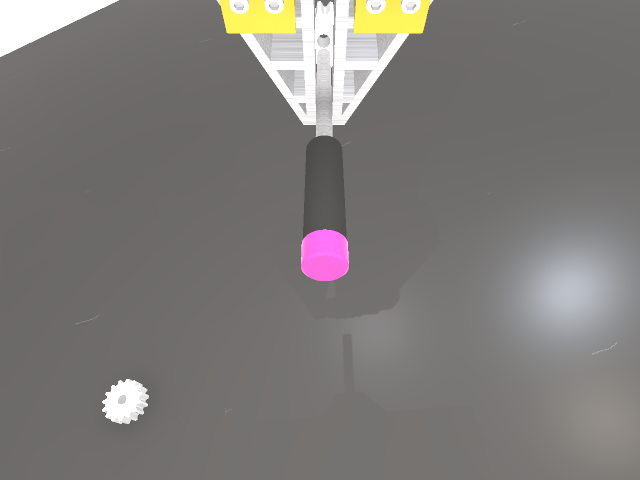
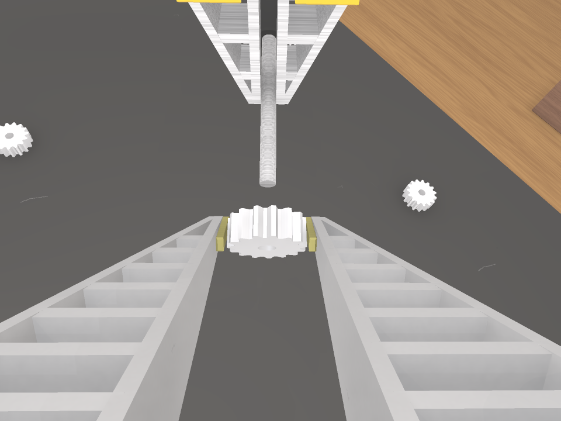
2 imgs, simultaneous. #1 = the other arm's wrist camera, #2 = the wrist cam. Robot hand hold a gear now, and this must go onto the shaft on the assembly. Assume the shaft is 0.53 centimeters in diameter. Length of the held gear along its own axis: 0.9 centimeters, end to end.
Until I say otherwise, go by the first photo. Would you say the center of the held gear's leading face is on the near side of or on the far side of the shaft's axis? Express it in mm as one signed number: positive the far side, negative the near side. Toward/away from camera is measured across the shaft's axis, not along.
0.1
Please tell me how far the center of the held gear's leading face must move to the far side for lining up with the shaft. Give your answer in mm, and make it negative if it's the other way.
-0.1
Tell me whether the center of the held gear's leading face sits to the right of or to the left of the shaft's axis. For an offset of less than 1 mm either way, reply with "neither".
neither
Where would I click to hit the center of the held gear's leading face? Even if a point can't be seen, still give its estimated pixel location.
[323, 41]
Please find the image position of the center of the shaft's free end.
[323, 55]
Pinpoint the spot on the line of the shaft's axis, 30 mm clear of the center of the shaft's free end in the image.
[323, 22]
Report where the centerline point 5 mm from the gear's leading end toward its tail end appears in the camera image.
[323, 35]
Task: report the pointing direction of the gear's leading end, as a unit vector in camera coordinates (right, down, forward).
[0.00, 0.76, -0.65]
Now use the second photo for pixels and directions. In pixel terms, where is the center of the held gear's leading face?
[267, 219]
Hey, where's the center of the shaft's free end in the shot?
[267, 184]
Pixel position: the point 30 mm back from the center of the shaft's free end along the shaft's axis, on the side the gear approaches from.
[266, 276]
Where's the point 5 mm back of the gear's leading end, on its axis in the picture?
[267, 235]
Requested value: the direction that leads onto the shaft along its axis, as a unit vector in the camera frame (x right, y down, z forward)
[0.00, -0.93, 0.37]
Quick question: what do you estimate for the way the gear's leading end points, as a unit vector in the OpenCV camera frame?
[0.00, -0.93, 0.37]
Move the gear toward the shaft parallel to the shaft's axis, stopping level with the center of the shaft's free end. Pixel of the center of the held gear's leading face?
[267, 184]
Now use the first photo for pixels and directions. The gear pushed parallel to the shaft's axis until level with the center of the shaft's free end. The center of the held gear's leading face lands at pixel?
[323, 55]
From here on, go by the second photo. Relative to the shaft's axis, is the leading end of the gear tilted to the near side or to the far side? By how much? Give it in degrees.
0 deg
